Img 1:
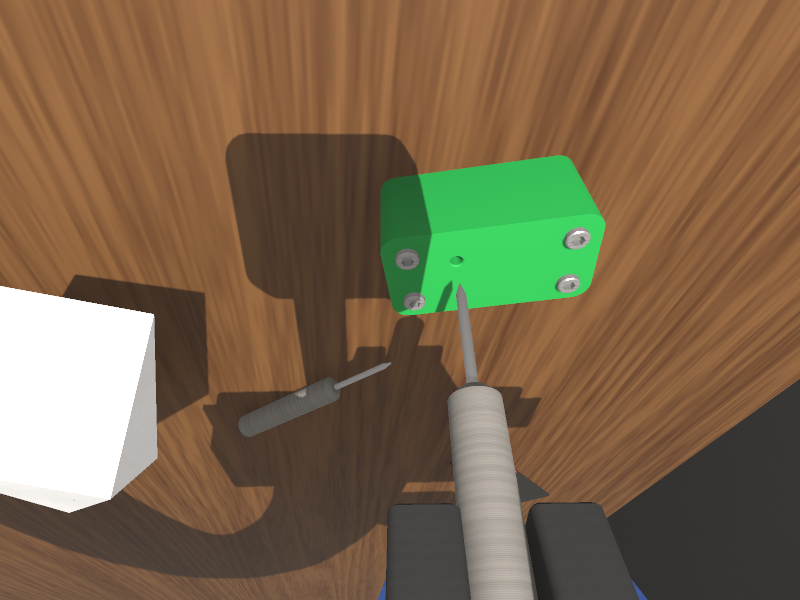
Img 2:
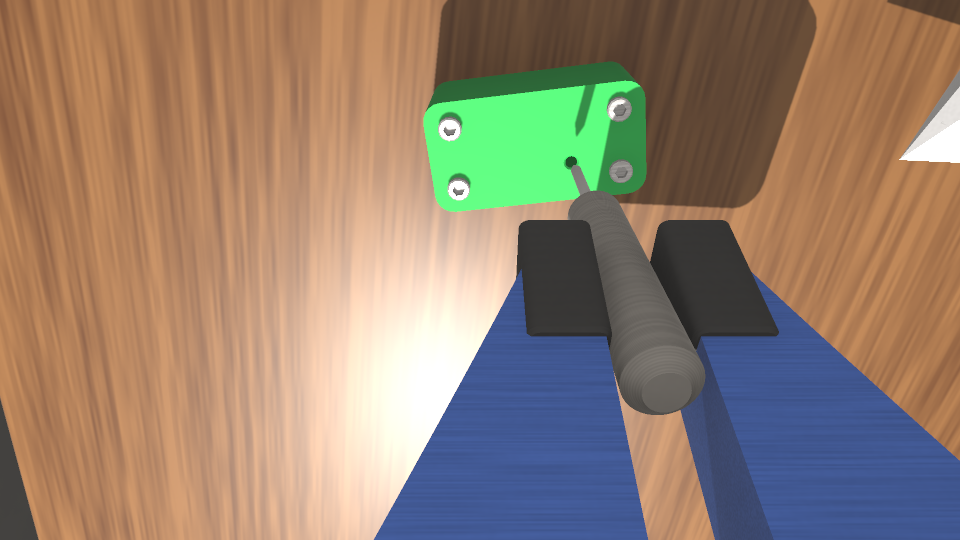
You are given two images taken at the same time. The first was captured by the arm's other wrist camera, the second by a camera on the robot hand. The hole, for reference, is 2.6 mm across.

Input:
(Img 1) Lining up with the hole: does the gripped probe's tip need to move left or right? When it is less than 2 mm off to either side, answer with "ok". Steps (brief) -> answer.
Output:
Tip at [459, 283], hole at [456, 261]
Gap along the axis ≈ 5.6 mm
Pushed straight in, it lands at [456, 265]
Its miss has a component of 0.9 px left
Scale that way ≈ 4.65 px/mm
Offset = 0.9 / 4.65 = 0.2 mm
So: ok

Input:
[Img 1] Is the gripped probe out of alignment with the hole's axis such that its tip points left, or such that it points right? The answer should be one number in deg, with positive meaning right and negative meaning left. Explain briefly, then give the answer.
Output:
Tip at [459, 283]
50 mm back along its center line: [494, 549]
If it were straight, that would be at [504, 549]
The difference has a component of 10.6 px left
At about 7.52 px/mm, that's 10.6 / 7.52 = 1.4 mm
Its rear end leans asin(1.4 / 50) = 2° that way, so its tip points right
So: 2

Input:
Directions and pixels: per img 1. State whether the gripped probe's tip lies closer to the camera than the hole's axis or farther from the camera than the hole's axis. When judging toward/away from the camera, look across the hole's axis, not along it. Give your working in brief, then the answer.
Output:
Img 1: tip at [459, 283], hole at [456, 261]
Img 2: tip at [574, 165], hole at [571, 162]
Let g be the gap along the axis, d the offset away from img 1's camera, and s the offset to the right in img 1
s ≈ -0.2 mm
In img 1 it looks 4.7 mm out along the axis: 0.69 g + 0.73 d = 4.7
In img 2 it looks 0.8 mm out along the axis: 0.32 g - 0.94 d - 0.13 s = 0.8
Solving: g = 5.6 mm, d = 1.1 mm
So: Farther
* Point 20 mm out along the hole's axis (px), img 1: [469, 334]
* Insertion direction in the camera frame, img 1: [-0.03, -0.74, 0.67]
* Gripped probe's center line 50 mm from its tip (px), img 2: [619, 277]
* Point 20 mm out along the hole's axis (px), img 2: [581, 195]
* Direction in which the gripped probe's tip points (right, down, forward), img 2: [0.00, -0.45, 0.89]
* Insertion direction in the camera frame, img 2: [0.03, -0.46, 0.89]
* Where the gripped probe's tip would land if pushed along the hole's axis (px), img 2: [571, 157]

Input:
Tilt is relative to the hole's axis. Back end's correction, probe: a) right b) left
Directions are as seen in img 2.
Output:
b

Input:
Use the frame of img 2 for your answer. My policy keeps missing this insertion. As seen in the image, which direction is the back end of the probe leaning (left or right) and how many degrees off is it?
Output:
Right, 2 degrees
